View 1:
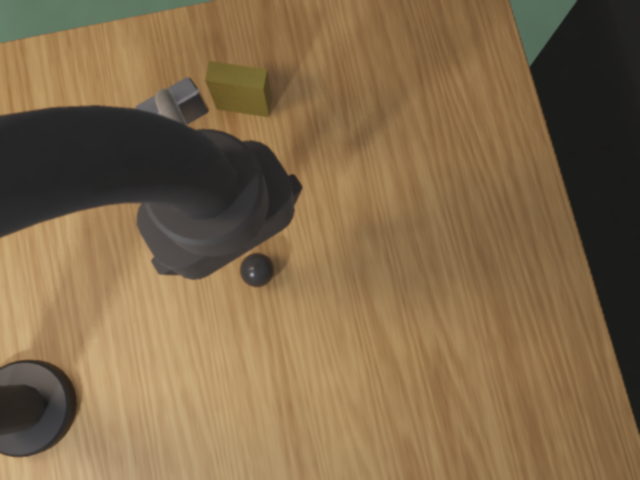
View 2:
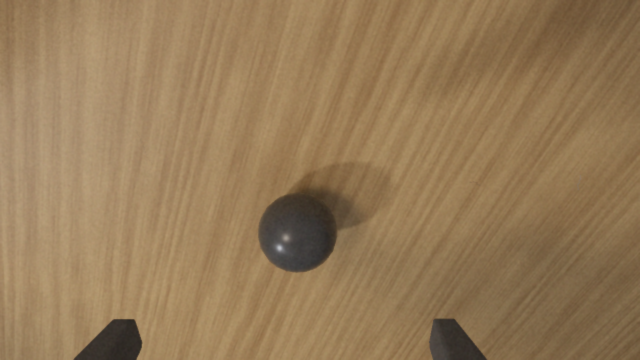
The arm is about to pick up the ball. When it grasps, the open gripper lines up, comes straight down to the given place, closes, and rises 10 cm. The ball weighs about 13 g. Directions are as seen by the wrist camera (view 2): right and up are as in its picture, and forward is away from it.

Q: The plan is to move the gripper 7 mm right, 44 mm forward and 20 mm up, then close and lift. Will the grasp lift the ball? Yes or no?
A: No
